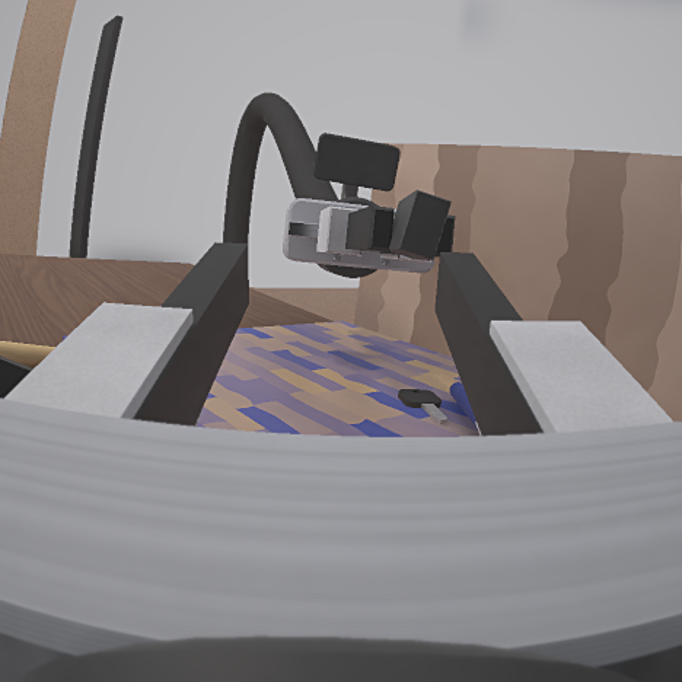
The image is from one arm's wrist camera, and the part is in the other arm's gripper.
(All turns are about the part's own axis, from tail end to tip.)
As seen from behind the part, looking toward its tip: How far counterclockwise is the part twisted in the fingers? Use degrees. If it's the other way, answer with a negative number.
12
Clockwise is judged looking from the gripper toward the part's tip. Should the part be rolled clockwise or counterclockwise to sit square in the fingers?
Clockwise
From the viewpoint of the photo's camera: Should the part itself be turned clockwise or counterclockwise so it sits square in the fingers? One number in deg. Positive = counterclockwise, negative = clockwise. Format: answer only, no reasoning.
12
